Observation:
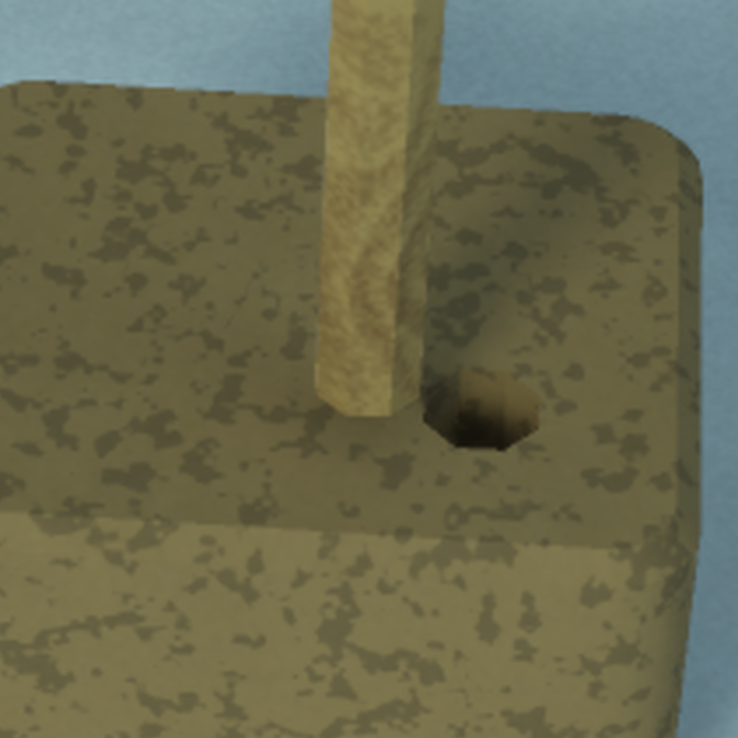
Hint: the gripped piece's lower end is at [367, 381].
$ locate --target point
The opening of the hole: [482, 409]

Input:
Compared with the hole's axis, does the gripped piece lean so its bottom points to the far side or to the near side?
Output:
Near side
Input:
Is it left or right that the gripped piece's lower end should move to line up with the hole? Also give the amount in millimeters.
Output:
Right, 7.5 mm
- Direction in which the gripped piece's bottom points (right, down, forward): [-0.03, 0.74, 0.67]
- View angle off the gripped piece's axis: 48.4°
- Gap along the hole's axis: 2.1 mm
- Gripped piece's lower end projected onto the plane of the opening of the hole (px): [366, 404]
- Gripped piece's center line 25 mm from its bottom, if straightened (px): [379, 83]
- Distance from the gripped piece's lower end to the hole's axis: 7.5 mm
